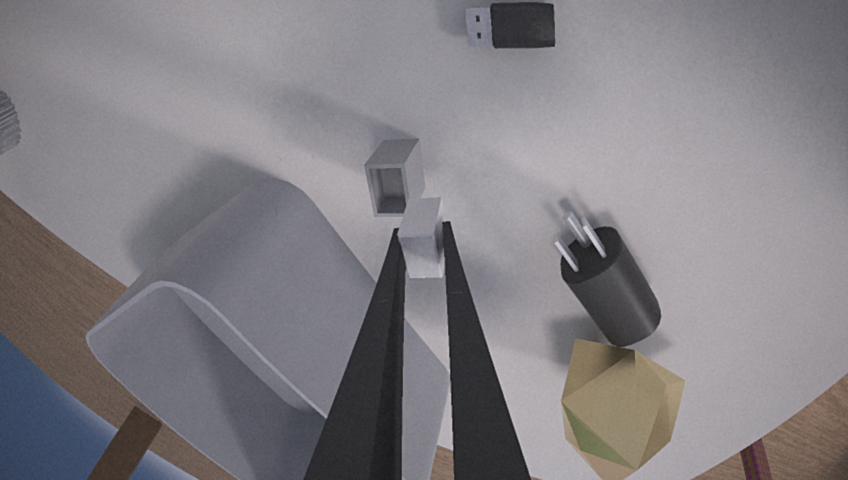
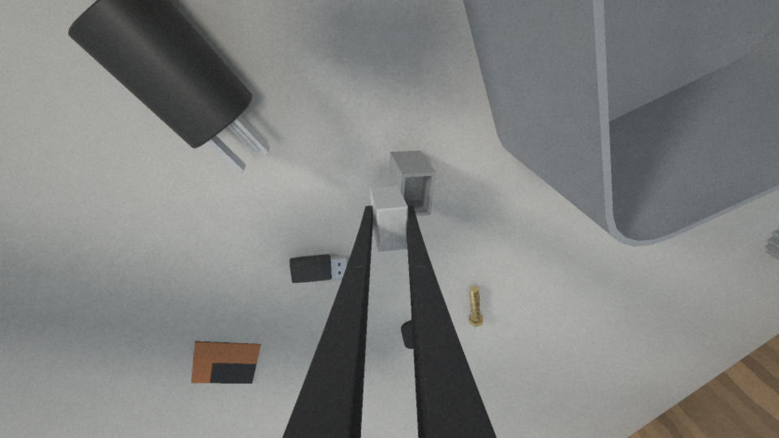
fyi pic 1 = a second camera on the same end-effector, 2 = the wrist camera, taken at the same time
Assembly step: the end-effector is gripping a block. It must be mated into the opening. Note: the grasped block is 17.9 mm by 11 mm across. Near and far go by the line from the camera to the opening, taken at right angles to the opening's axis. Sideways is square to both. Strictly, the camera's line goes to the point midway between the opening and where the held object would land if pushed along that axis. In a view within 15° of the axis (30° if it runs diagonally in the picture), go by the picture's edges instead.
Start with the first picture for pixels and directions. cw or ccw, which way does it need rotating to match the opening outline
cw

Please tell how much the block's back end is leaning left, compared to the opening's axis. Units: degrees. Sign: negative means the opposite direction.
-5

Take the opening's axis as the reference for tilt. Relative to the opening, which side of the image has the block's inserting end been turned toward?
Left

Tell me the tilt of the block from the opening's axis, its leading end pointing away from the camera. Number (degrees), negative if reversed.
-4

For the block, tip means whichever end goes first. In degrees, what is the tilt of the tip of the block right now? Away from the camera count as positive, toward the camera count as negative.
-4°
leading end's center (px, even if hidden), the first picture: [429, 218]
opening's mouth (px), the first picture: [388, 191]
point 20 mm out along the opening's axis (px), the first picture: [372, 219]
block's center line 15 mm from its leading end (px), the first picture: [422, 247]
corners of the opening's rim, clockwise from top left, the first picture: [368, 168], [400, 167], [407, 213], [377, 213]
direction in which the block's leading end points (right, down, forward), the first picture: [0.15, -0.63, 0.76]
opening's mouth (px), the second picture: [417, 195]
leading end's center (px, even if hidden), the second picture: [384, 206]
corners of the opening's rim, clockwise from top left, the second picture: [405, 177], [432, 175], [427, 212], [402, 214]
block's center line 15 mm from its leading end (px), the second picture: [390, 224]
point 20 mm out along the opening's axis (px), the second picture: [430, 219]
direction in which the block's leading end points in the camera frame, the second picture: [-0.17, -0.46, 0.87]
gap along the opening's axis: 13.5 mm
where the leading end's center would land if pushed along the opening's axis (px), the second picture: [378, 191]
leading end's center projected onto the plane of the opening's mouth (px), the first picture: [436, 199]

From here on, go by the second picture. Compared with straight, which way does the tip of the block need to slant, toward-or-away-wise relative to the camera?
Toward the camera

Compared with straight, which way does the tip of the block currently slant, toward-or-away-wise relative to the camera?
Away from the camera
